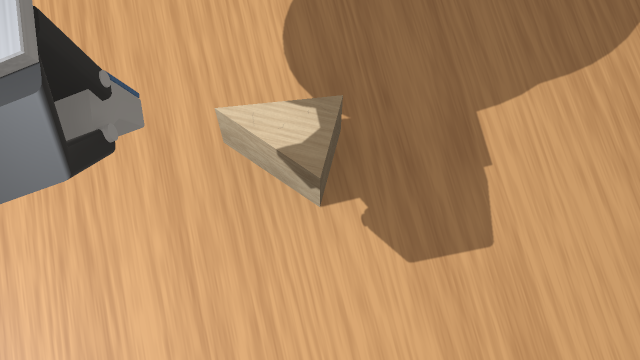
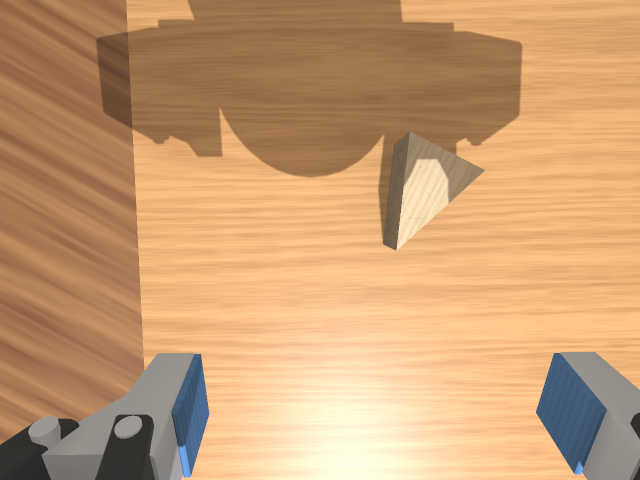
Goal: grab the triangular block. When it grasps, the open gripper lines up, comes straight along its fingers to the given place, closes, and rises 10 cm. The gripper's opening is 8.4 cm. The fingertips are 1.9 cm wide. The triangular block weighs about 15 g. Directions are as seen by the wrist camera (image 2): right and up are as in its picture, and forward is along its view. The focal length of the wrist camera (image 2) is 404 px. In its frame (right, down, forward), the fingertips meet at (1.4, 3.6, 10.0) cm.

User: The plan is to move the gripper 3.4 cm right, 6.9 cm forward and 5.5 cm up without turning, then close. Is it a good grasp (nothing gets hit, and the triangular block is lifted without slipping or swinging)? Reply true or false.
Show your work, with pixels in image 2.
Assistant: Open fingertips: (334, 193) and (533, 194)
Their height above the table: 2.4 cm
Way in: clear.
The fingers overlap it by 1.2 cm from their tips.
Width at the pads: 3.1 cm
Once gripped, the pads press on it about 20° from head-on.
Weight: about 15 g
Center of mass: (419, 186)
The pads can hold that.
Answer: true

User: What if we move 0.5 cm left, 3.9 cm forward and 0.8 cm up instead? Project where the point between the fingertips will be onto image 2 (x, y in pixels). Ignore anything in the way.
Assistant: (346, 318)

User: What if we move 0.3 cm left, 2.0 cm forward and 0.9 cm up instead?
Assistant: (356, 329)

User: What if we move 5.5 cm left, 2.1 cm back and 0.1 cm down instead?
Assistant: (108, 428)

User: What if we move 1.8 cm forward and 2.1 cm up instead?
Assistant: (367, 289)

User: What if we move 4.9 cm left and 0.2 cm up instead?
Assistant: (178, 377)

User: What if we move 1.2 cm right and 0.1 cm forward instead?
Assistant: (422, 382)

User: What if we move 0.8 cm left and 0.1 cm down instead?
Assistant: (343, 389)
